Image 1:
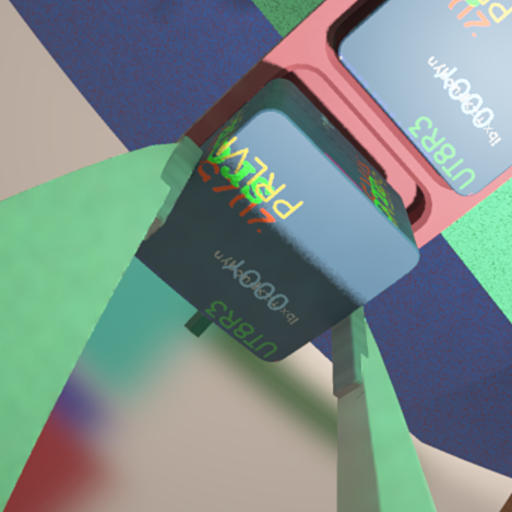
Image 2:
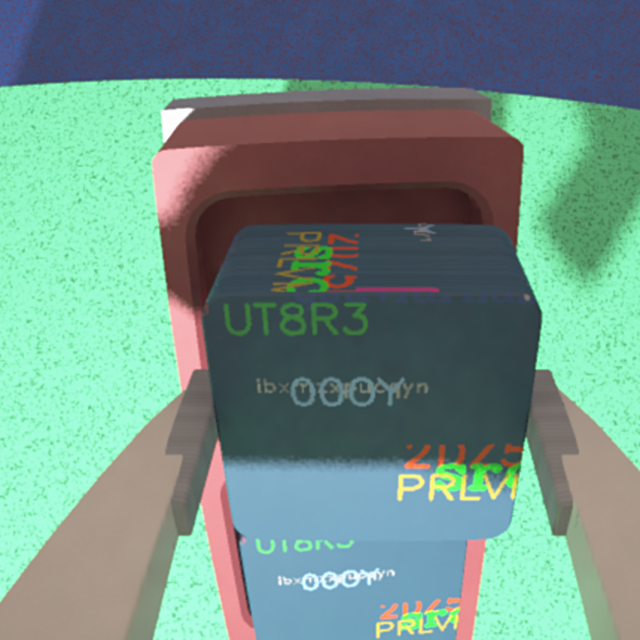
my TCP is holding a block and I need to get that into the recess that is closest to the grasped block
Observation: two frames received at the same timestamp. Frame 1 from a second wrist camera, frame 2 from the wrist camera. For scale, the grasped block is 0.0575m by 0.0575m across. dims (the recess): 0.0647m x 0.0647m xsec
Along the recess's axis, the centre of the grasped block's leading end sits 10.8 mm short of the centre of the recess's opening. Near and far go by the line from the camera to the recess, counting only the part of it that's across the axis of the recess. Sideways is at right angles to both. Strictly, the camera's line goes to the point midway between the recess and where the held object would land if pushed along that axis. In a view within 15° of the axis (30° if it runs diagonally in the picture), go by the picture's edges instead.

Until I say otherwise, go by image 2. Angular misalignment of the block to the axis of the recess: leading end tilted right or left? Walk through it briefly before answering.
Leading end at [372, 345]
30 mm back along its center line: [372, 429]
If it were straight, that would be at [392, 421]
The difference has a component of 21.7 px left
At about 5.44 px/mm, that's 21.7 / 5.44 = 4.0 mm
Its rear end leans asin(4.0 / 30) = 8° that way, so its leading end points right
Answer: right
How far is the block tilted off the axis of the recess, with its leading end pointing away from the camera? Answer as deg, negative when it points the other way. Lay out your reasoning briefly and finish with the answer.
If it were straight, the block would be seen about 29° from end-on
It's seen about 31° from end-on
Its rear end leans 31 - 29 = 2° away from the camera, so its leading end points toward the camera
Answer: -2
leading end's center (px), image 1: [278, 200]
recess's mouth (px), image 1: [297, 197]
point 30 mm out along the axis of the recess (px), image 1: [280, 238]
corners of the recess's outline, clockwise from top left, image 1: [167, 184], [302, 58], [436, 208], [294, 312]
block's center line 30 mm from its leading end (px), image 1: [270, 251]
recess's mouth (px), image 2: [344, 328]
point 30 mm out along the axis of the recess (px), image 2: [358, 396]
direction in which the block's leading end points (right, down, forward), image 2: [0.00, -0.53, 0.85]
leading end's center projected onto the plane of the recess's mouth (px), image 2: [366, 324]
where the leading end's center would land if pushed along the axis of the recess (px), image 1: [285, 187]
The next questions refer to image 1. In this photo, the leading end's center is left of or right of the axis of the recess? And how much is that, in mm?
left, 5.1 mm
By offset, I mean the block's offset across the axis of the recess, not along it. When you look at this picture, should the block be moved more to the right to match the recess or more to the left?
right
